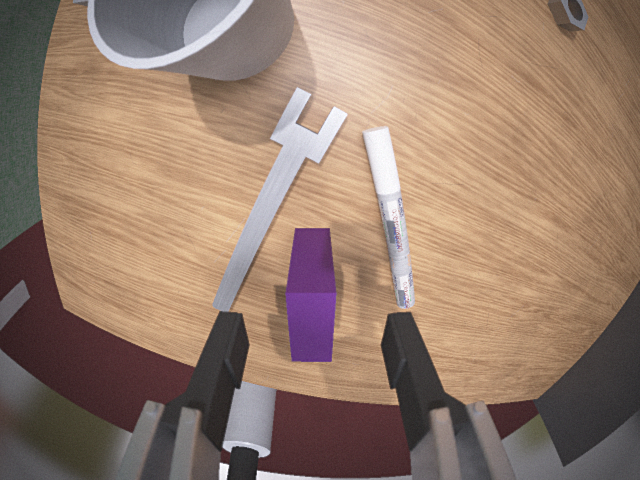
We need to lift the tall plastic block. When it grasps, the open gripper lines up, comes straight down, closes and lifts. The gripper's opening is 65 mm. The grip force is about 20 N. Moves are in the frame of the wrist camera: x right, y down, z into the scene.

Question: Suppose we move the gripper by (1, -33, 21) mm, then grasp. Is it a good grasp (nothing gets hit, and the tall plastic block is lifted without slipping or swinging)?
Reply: Yes.

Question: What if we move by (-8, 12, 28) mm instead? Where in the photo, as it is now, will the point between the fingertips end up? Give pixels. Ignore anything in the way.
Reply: (302, 334)

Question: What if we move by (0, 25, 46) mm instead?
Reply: (316, 345)
